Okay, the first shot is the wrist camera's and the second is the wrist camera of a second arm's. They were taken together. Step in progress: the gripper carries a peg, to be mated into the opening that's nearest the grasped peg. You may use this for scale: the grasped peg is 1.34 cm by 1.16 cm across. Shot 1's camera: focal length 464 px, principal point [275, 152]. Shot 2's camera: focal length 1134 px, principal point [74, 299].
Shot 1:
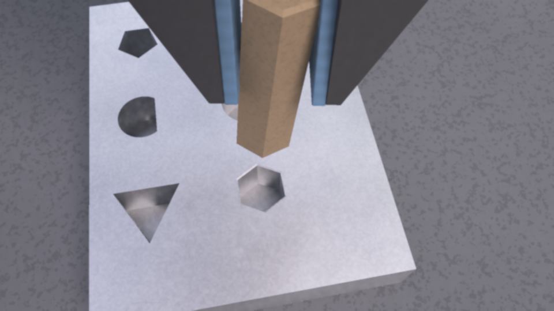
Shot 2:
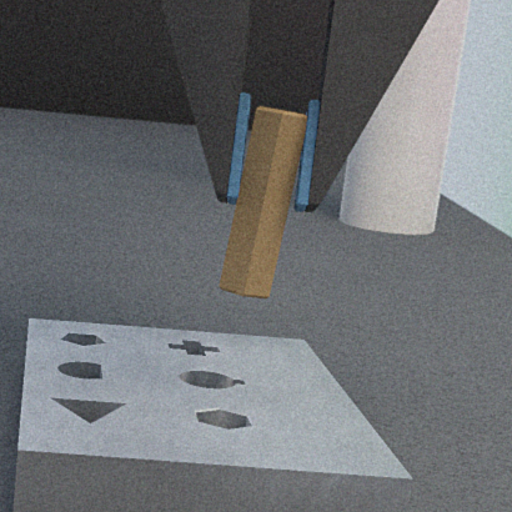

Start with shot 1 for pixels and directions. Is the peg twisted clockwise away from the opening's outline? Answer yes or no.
Yes
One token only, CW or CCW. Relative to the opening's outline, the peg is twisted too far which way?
CW
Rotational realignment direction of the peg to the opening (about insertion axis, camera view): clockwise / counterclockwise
counterclockwise
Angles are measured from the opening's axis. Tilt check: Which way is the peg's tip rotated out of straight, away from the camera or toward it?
The tip is rotated 3° toward the camera.
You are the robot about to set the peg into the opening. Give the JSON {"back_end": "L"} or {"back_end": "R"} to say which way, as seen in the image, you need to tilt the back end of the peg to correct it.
{"back_end": "L"}
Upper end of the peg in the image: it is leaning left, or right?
right
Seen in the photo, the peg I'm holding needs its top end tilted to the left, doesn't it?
Yes
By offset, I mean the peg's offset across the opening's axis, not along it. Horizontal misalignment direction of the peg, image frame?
right
